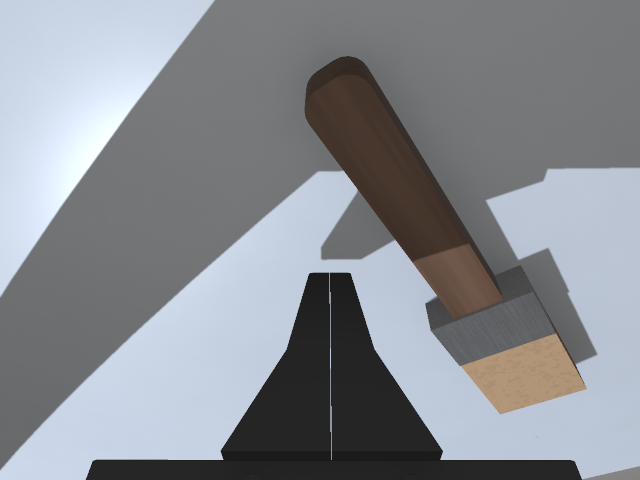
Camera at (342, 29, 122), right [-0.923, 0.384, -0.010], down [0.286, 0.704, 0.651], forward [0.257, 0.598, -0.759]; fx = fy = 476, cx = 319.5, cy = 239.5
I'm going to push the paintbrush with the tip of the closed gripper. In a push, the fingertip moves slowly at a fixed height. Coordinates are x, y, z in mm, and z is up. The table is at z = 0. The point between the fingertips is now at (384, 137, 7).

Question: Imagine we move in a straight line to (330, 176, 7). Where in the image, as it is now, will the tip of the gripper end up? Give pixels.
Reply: (507, 310)

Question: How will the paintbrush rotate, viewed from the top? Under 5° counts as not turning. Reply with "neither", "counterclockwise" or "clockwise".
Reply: neither

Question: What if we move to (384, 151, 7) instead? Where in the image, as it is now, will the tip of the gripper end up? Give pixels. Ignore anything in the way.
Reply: (344, 303)
